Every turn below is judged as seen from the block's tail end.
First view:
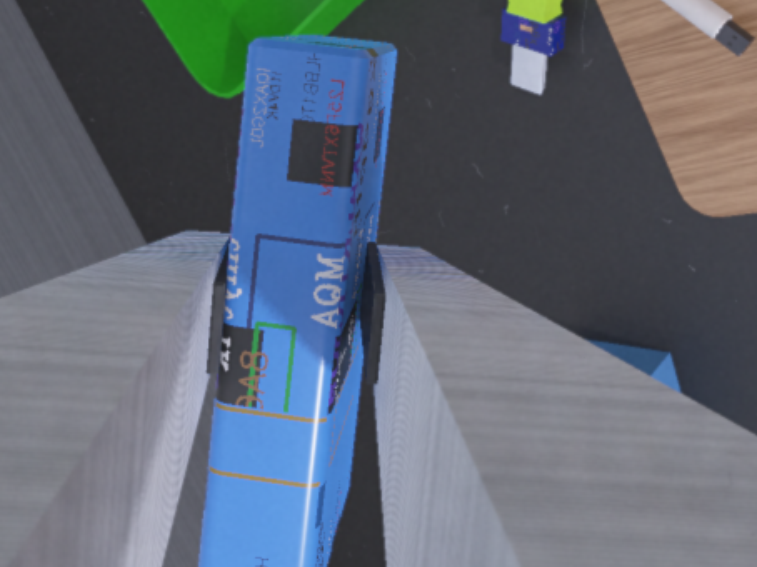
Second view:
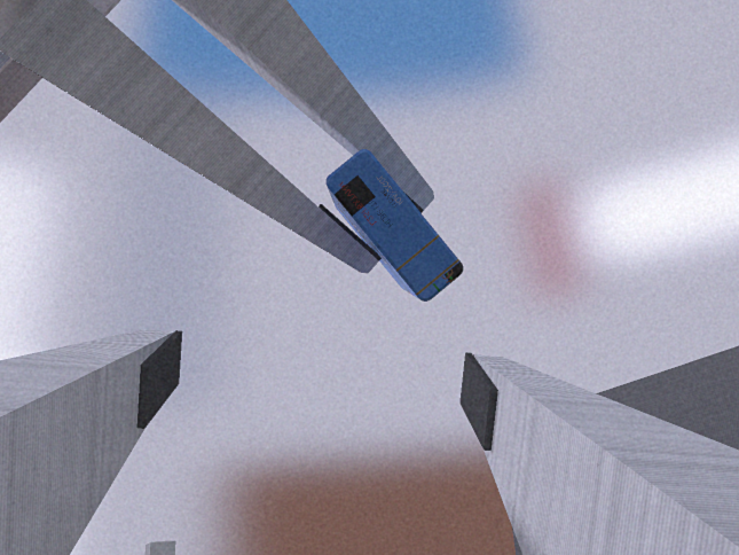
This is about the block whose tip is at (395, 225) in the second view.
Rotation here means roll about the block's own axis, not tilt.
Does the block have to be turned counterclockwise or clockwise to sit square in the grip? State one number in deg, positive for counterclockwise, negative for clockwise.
-9
